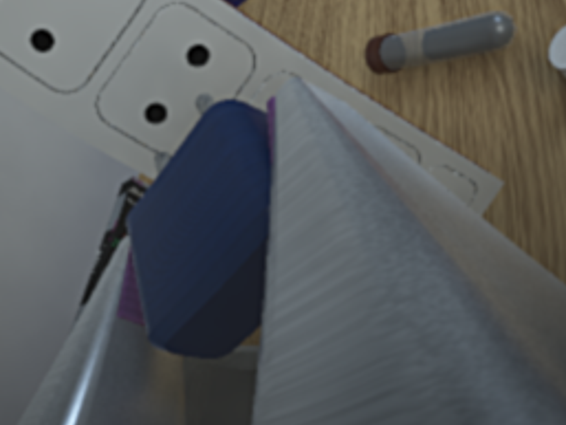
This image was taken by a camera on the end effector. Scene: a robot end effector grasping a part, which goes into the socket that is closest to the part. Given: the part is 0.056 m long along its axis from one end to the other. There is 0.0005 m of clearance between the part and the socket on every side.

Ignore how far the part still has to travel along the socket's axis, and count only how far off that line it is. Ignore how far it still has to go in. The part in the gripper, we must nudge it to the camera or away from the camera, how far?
To the camera, 8.7 mm.
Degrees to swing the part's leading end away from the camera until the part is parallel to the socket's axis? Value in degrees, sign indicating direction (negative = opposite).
+9
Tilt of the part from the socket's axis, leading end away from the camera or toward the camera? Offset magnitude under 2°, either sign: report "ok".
Toward
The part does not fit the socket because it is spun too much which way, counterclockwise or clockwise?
counterclockwise
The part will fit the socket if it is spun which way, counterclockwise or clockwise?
clockwise
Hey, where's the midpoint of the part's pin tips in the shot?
(182, 129)
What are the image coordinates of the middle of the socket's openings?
(176, 85)
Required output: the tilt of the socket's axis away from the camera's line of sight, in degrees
21°
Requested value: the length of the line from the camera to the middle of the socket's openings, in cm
13.5 cm
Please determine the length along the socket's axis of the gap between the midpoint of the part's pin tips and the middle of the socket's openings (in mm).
7.8 mm
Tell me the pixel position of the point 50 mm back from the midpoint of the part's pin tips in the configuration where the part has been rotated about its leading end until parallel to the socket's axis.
(229, 248)
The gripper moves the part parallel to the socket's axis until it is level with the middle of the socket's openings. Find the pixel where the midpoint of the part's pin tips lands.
(177, 117)
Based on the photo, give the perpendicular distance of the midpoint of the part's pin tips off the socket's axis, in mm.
9.2 mm
